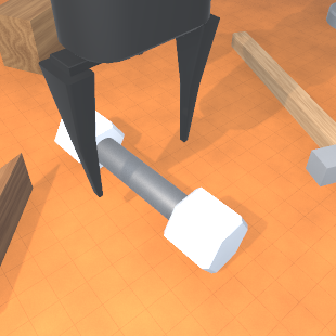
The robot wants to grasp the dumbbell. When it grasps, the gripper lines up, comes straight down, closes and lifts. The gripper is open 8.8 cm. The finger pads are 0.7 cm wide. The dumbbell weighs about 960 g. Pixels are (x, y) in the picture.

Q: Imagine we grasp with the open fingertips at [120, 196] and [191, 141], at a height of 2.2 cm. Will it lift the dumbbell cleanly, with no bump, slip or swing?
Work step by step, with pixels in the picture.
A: Way in: clear.
The fingers overlap it by 1.3 cm from their tips.
Width at the pads: 2.3 cm
Once gripped, the pads press on it head-on.
Weight: about 960 g
Center of mass: [141, 178], 0.0 cm horizontally from the middle of where it's gripped
The pads can hold that.
Answer: Yes
